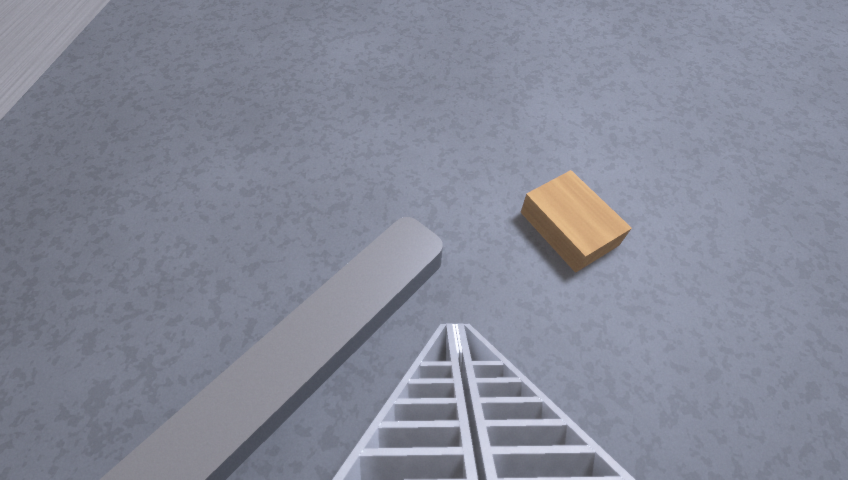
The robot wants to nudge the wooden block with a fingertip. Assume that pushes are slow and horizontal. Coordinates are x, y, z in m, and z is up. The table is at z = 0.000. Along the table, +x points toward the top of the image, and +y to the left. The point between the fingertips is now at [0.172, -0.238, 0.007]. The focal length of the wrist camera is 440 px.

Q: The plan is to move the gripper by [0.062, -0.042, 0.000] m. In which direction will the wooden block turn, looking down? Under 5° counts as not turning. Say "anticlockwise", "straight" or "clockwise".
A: clockwise
